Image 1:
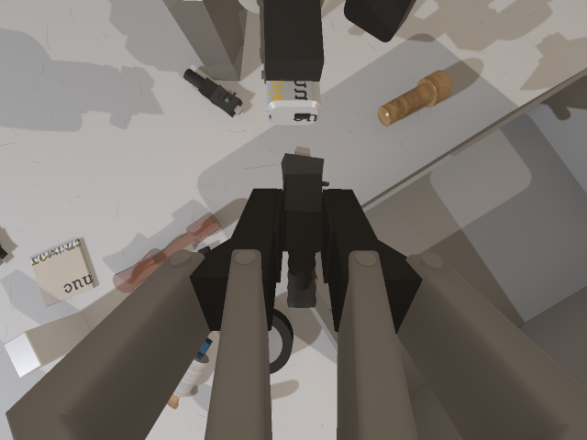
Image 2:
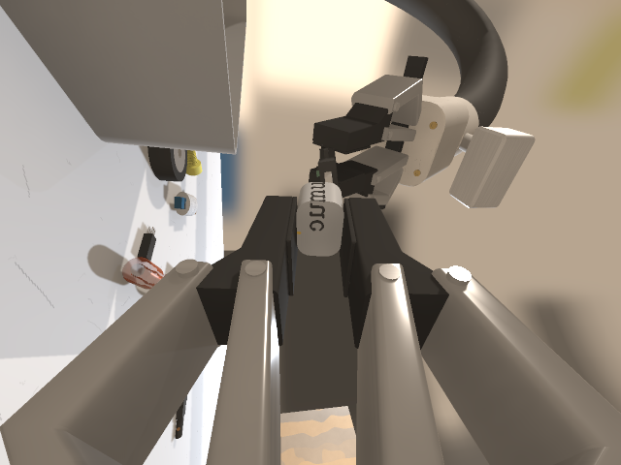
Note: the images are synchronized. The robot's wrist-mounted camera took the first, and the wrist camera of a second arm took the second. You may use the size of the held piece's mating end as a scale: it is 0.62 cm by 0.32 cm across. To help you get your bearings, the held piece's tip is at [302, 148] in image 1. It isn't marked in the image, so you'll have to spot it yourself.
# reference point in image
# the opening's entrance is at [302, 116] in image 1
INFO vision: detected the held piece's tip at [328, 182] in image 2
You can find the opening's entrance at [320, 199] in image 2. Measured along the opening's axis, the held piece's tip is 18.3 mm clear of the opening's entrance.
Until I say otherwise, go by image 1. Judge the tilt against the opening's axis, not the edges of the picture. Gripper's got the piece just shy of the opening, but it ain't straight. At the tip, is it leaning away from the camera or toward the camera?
Away
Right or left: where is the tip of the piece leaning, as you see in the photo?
right
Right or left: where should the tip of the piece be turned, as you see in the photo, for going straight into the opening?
left
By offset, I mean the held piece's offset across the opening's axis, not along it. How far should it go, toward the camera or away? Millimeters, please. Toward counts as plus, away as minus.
-4 mm
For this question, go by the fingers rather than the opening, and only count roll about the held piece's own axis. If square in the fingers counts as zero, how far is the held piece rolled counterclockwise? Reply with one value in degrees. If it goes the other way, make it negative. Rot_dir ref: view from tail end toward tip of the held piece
-15
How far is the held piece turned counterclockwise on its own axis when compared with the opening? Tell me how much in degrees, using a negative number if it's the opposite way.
-11
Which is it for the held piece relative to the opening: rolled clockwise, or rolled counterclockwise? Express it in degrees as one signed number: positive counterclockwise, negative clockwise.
-11
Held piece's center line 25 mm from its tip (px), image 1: [302, 205]
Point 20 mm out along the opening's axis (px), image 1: [304, 156]
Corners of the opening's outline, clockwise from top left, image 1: [295, 113], [310, 113], [309, 118], [294, 118]
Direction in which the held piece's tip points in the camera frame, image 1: [0.01, -0.97, 0.25]
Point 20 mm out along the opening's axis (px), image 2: [321, 177]
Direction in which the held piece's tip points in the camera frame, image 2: [-0.06, 0.55, -0.83]
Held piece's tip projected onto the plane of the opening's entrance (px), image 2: [329, 202]
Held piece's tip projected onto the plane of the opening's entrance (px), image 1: [300, 110]
